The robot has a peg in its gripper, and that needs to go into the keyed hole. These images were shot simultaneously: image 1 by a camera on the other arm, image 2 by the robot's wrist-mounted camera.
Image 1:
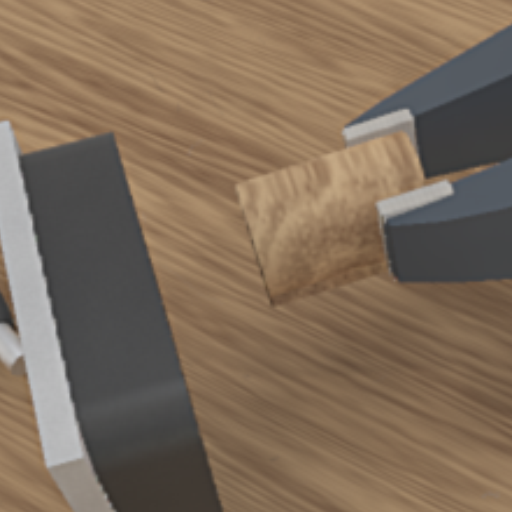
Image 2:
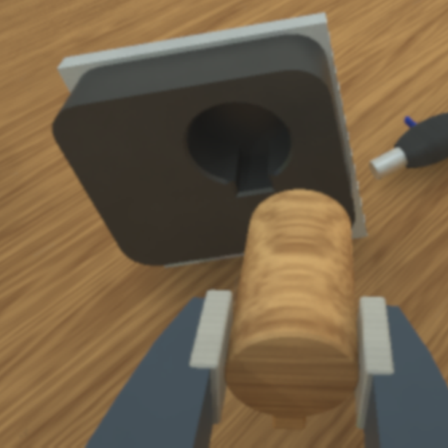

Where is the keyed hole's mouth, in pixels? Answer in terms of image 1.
(158, 289)
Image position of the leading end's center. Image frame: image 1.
(251, 242)
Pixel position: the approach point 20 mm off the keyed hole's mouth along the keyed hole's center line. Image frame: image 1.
(244, 266)
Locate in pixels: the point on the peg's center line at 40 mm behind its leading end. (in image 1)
(407, 192)
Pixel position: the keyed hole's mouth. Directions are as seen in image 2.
(239, 146)
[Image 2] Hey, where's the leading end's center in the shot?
(300, 227)
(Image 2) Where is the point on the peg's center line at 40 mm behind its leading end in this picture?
(292, 367)
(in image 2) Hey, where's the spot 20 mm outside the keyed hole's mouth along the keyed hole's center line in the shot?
(232, 194)
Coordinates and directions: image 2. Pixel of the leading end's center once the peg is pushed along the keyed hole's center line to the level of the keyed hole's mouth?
(300, 165)
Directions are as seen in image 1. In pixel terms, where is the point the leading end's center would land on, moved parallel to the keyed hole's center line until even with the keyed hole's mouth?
(153, 268)
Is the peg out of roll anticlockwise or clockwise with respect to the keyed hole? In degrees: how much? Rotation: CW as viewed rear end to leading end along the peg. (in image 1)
Clockwise, 14°
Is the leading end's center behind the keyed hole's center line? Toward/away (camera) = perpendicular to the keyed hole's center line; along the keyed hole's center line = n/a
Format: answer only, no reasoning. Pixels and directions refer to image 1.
Yes
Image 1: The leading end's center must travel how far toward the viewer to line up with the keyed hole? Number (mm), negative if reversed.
19.7
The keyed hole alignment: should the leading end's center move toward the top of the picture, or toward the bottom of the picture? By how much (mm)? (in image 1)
Down, 4.9 mm
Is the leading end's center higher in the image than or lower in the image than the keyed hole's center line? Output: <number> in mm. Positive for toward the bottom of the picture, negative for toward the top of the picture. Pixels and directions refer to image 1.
-4.9
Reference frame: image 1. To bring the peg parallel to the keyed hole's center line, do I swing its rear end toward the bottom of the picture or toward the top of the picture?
Down
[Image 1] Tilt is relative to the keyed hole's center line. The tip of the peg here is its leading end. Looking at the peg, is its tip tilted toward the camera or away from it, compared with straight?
away
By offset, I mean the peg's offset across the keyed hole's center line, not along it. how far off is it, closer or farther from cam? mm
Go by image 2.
farther, 6.8 mm
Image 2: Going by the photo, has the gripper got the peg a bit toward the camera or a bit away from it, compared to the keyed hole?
A bit away from the camera, 6.8 mm.
